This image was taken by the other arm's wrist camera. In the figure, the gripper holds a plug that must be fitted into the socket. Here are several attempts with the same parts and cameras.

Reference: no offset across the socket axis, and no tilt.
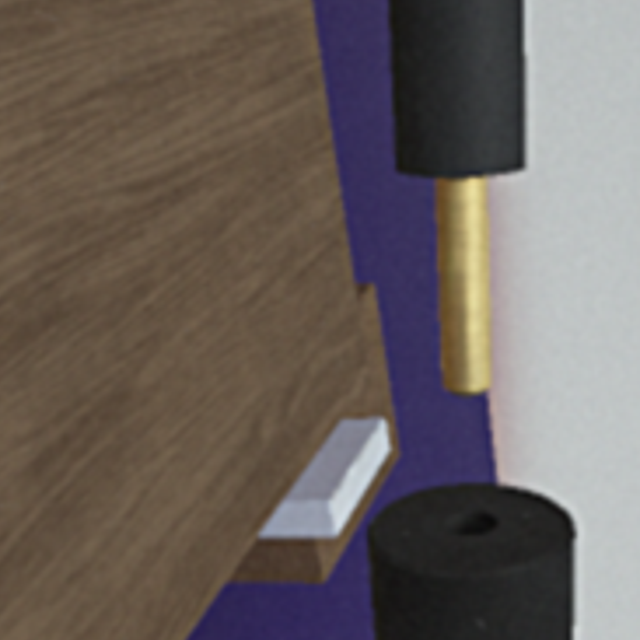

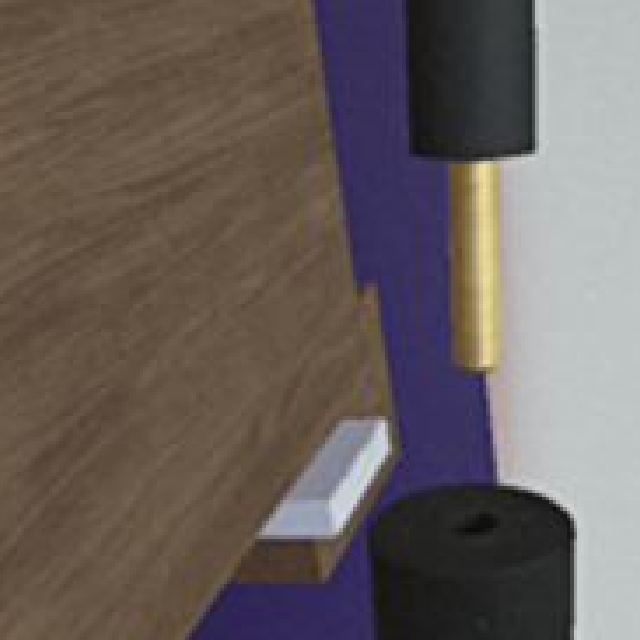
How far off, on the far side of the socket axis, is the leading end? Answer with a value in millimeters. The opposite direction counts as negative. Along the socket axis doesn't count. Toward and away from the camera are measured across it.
3.5
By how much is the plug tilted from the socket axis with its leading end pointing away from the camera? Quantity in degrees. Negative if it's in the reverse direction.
0
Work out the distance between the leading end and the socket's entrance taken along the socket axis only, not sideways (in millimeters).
12.6 mm

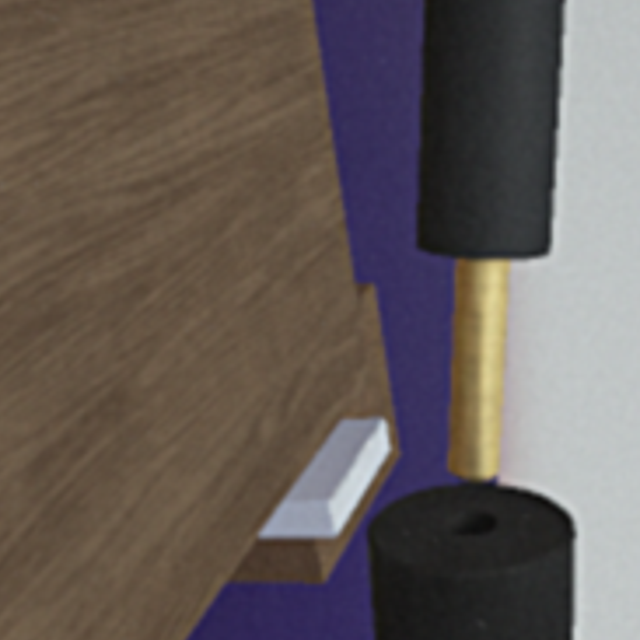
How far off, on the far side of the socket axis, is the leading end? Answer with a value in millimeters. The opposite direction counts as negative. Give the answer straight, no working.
-4.8
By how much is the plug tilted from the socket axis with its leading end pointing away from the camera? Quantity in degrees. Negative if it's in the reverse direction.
-2
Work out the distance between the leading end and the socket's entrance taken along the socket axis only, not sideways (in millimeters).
6.5 mm

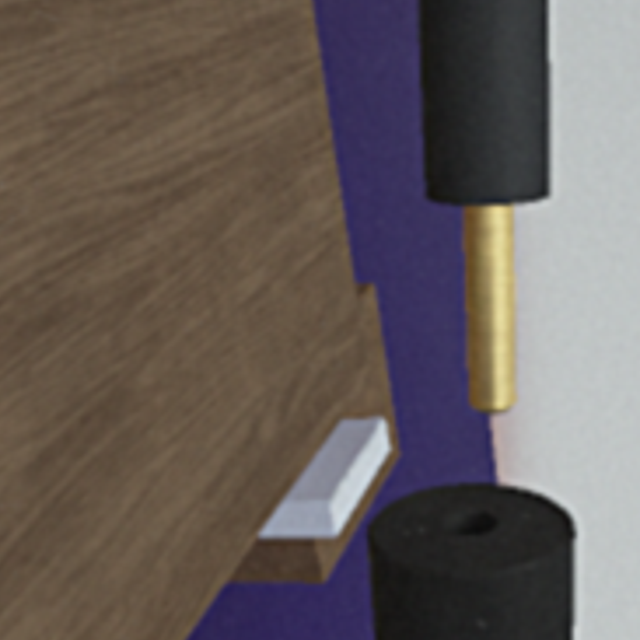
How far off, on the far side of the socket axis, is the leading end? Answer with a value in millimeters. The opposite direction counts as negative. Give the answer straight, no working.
3.3
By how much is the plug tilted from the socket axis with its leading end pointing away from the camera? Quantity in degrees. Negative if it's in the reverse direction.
0
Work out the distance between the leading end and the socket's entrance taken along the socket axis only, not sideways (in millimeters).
9.1 mm
